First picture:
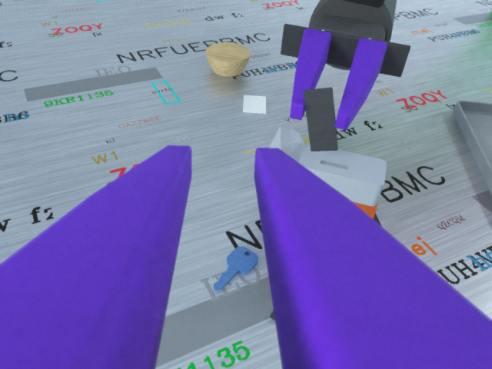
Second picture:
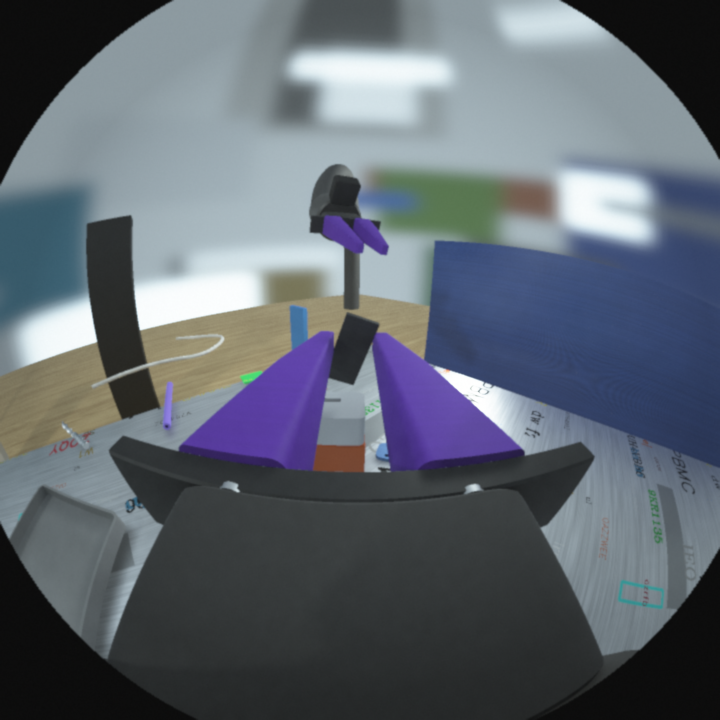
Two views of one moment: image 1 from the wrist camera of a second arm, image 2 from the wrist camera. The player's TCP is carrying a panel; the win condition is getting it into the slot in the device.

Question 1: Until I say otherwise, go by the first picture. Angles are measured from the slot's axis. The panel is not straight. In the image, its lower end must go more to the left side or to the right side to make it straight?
left

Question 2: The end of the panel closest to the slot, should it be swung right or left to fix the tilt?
It should be swung left.

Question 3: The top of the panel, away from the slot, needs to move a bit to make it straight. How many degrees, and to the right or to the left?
18° to the right

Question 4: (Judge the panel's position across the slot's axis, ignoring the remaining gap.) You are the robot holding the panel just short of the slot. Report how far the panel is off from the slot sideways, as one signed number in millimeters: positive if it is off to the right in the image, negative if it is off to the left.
-8 mm

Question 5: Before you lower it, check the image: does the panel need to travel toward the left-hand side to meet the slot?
No

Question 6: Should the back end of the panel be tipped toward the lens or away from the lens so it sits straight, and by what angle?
Toward the lens, 11°

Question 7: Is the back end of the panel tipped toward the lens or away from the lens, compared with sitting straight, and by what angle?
Away from the lens, 11°

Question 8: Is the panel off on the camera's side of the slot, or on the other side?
the camera's side

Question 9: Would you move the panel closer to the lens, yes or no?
No
